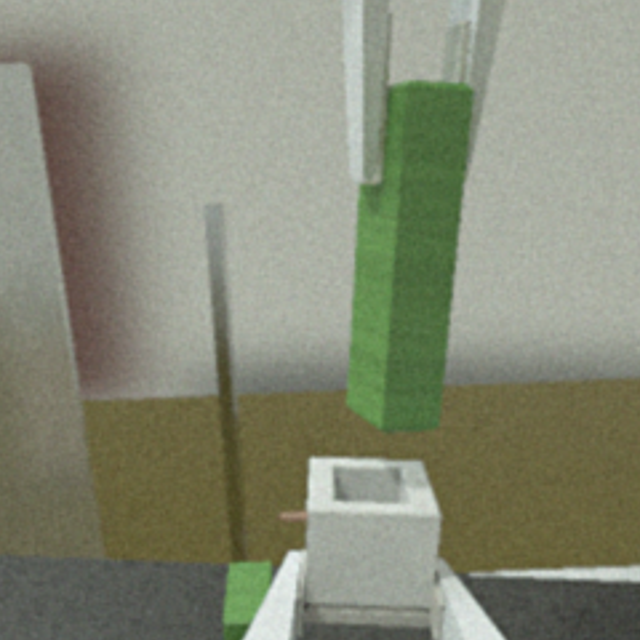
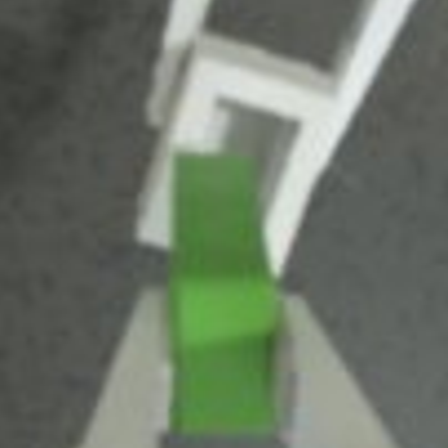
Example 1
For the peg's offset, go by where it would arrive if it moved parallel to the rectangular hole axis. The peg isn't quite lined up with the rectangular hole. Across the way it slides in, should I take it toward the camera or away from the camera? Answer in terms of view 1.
toward
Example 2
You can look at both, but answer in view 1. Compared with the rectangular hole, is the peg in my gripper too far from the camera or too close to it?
It's too far from the camera.
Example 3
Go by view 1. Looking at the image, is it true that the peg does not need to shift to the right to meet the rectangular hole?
Yes
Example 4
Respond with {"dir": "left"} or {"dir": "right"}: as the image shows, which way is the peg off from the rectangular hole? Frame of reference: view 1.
{"dir": "right"}
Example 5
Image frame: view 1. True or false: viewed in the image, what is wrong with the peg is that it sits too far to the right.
True
